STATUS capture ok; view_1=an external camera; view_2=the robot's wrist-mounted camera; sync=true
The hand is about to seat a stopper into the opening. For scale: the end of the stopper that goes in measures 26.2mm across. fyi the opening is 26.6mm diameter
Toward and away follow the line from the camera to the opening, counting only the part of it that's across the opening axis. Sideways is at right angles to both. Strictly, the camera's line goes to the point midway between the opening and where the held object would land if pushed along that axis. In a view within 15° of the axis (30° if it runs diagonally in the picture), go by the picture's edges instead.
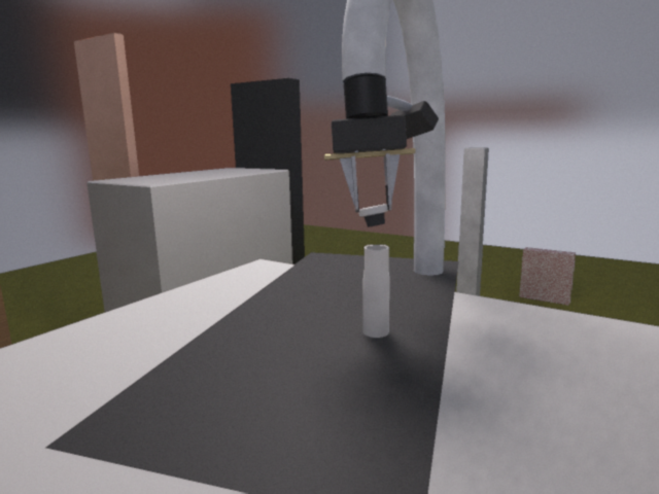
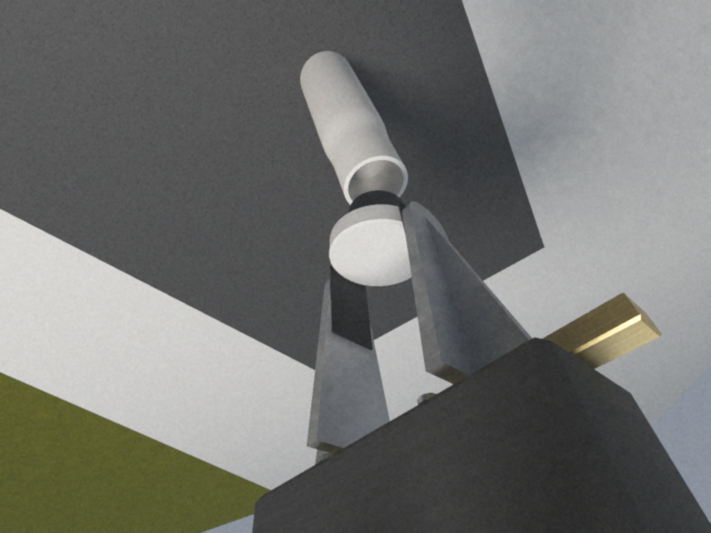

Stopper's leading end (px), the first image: [376, 225]
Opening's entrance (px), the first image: [376, 247]
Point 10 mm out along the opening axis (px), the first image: [376, 239]
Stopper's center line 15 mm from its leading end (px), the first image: [373, 213]
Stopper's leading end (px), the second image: [376, 212]
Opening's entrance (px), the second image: [376, 185]
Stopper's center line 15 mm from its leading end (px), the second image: [378, 239]
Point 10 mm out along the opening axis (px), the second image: [382, 198]
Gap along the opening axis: 26 mm
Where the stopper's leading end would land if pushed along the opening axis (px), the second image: [360, 174]
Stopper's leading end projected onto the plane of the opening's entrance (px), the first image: [376, 245]
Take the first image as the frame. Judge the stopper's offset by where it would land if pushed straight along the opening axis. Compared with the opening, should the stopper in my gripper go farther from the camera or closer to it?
It should go closer to the camera.
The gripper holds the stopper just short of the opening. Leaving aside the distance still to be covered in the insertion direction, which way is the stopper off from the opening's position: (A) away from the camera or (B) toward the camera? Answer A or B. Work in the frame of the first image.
A
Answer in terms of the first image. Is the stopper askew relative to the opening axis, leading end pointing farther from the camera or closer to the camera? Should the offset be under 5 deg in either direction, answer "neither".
Closer
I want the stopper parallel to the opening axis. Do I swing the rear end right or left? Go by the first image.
Right
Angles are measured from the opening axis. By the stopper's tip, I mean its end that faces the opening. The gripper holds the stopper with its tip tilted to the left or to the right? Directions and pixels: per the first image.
The tip is tilted to the right.
